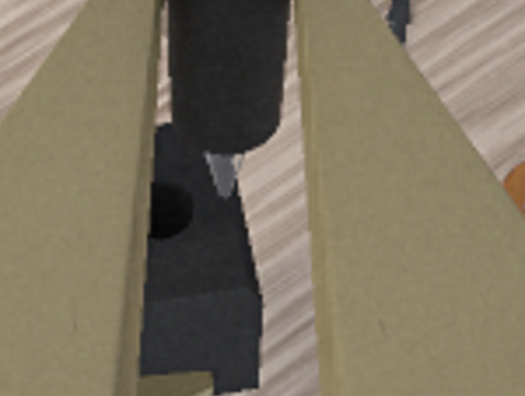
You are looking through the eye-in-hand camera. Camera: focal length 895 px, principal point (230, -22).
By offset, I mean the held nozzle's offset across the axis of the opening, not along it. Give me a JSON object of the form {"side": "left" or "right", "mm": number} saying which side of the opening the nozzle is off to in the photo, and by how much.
{"side": "right", "mm": 11.0}
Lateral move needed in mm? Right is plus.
-11.0 mm
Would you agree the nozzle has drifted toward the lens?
Yes
